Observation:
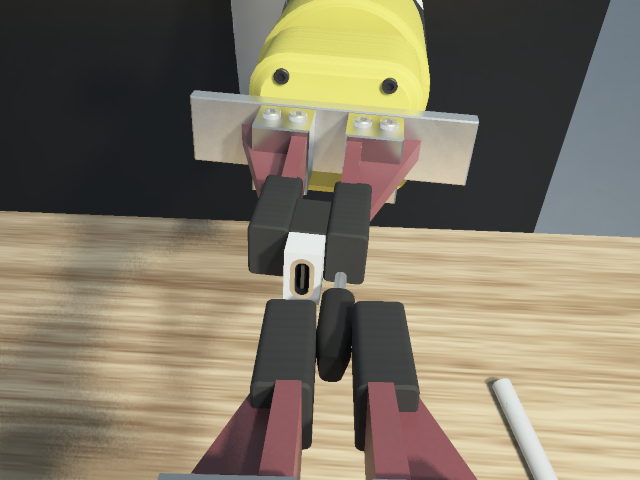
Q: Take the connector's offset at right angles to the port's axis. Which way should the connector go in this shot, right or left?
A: It should go left.
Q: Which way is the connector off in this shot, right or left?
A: It's off to the right.
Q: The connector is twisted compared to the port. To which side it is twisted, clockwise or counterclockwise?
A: Counterclockwise
